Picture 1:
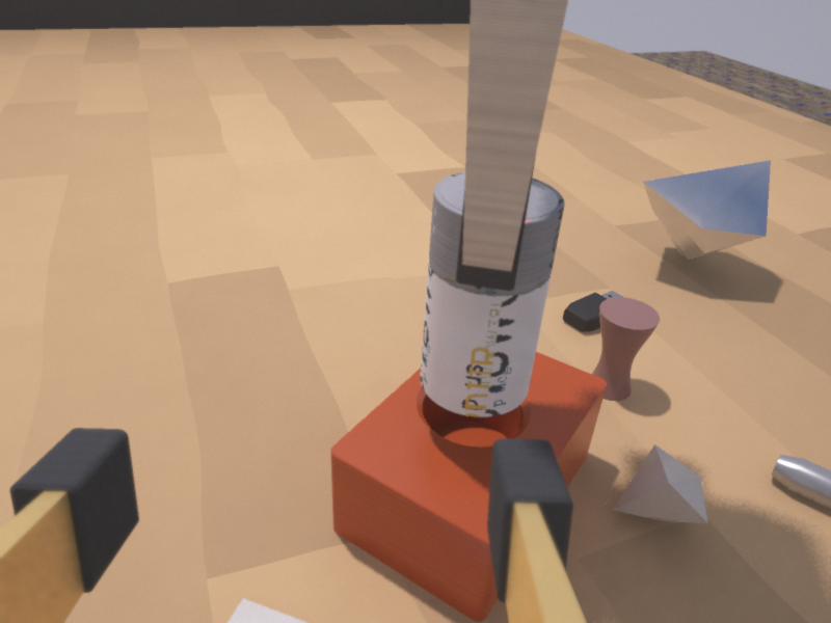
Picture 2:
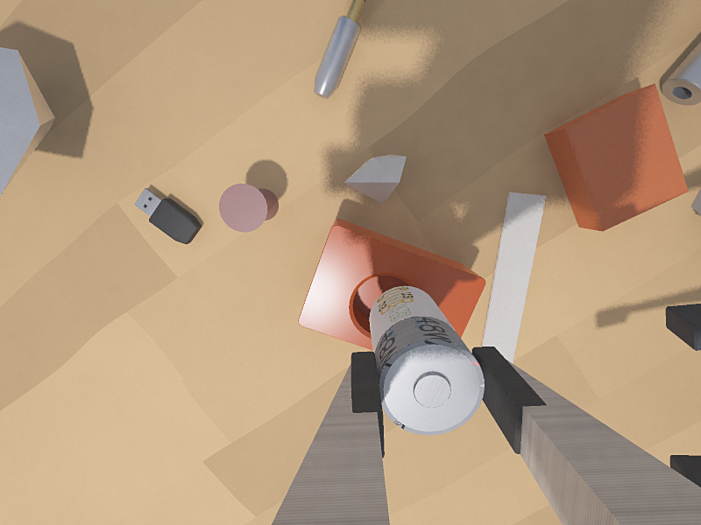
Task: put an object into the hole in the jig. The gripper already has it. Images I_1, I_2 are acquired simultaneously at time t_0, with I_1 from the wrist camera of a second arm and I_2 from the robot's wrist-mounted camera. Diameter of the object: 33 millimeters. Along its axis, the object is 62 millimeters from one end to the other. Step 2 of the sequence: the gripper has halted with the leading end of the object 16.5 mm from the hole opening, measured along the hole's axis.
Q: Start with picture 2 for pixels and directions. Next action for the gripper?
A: Shift the object 7 mm left and 3 mm toward the camera. Then guide it straight in.
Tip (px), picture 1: (474, 380)
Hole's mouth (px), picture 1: (473, 405)
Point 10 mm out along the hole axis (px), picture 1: (476, 381)
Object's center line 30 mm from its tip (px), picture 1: (485, 297)
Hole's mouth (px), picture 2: (384, 307)
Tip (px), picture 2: (403, 319)
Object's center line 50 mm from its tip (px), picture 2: (424, 371)
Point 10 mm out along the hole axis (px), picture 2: (386, 314)
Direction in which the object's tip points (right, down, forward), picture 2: [0.01, -0.20, 0.98]
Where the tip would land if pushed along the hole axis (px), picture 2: (399, 307)
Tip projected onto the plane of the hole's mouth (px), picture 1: (468, 420)

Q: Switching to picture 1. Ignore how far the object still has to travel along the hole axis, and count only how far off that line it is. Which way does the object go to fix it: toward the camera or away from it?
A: Away from the camera, 8 mm.
